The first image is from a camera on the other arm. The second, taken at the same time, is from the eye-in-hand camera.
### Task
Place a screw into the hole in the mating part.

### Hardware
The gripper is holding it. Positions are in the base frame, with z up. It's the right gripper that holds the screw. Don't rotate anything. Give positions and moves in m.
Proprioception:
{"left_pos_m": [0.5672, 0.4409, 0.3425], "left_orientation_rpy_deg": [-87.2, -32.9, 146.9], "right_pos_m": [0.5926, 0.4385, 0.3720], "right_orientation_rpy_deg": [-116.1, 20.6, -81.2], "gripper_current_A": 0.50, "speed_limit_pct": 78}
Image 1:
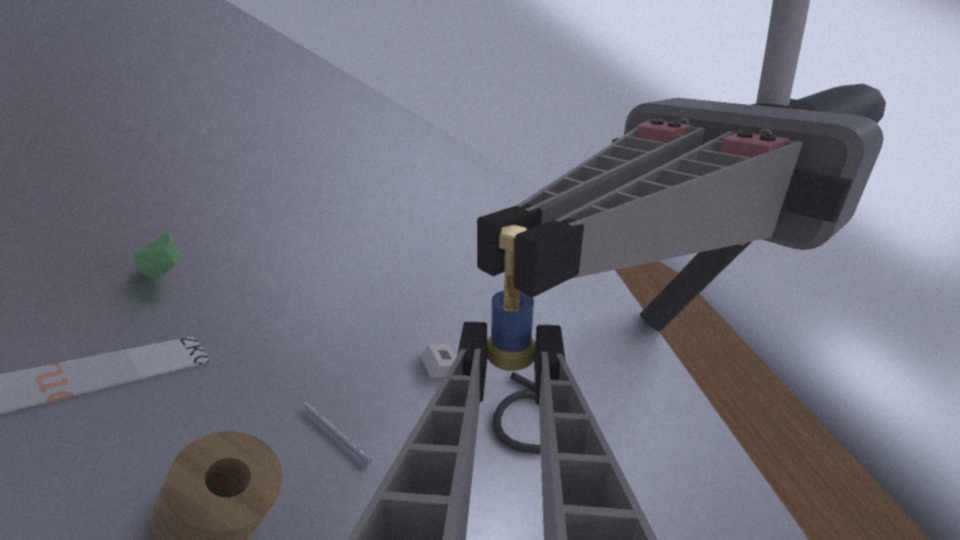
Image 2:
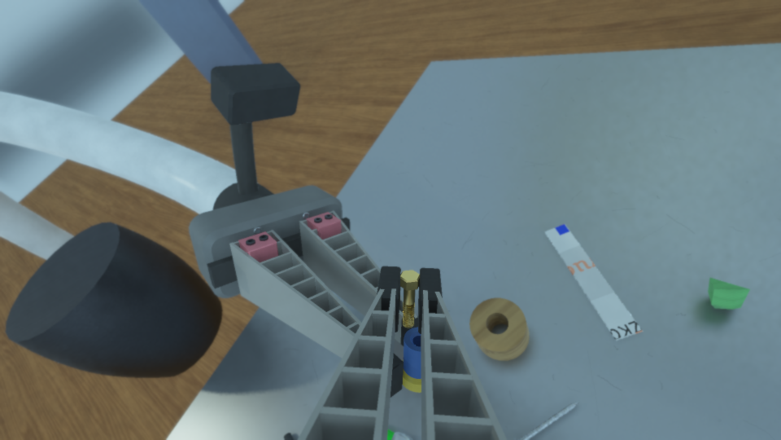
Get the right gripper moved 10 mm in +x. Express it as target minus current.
[0.0100, 0.0000, 0.0000]
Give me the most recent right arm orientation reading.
[-116.1, 20.6, -81.2]
